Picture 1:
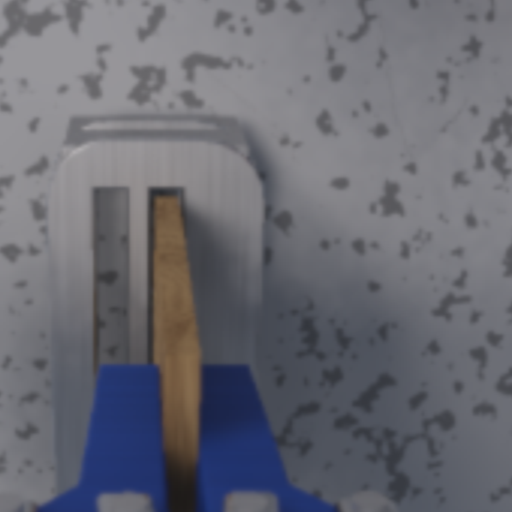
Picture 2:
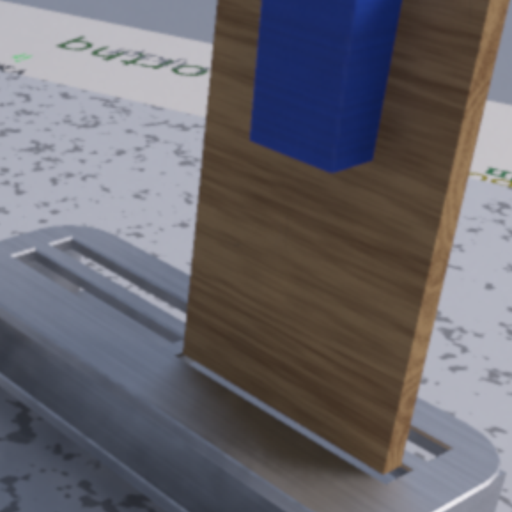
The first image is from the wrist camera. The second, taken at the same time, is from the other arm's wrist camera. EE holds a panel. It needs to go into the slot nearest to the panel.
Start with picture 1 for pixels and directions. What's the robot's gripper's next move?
It's lined up and straight, so push it straight in.
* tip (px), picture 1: [165, 313]
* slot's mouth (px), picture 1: [165, 311]
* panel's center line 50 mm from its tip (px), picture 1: [173, 424]
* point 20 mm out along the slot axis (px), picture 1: [168, 350]
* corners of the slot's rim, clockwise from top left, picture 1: [150, 189], [182, 189], [178, 424], [149, 424]
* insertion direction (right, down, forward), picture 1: [0.00, -0.40, 0.92]
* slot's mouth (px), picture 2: [285, 408]
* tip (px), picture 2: [283, 406]
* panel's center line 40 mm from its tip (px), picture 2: [315, 203]
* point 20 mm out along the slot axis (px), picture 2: [300, 312]
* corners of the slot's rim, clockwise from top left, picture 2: [178, 355], [201, 346], [409, 469], [385, 482]
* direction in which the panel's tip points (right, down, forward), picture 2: [-0.01, 0.84, 0.55]
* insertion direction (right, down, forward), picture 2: [-0.01, 0.84, 0.55]
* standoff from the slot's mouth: 0 mm
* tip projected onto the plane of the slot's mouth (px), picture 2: [283, 407]
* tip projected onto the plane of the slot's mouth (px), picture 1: [165, 313]
